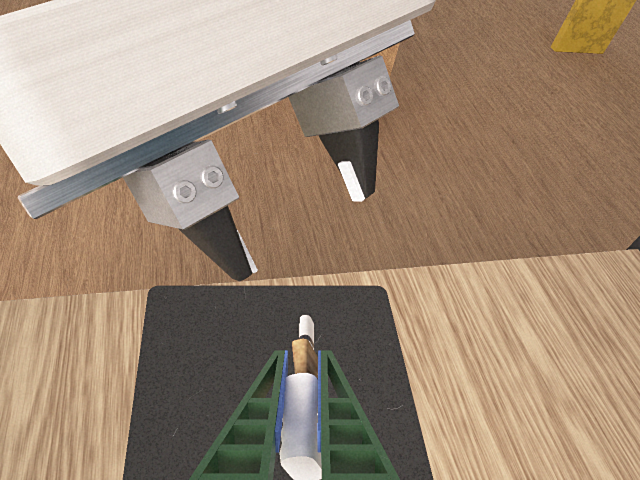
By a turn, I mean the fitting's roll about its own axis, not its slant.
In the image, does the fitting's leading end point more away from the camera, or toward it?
away
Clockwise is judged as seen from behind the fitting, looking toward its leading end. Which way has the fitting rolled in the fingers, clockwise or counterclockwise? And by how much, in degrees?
counterclockwise, 18.6 degrees
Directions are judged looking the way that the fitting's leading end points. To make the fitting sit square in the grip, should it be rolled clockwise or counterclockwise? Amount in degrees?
clockwise, 18.6 degrees
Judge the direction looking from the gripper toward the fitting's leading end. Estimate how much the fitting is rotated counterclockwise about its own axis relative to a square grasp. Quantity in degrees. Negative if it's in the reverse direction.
18.6
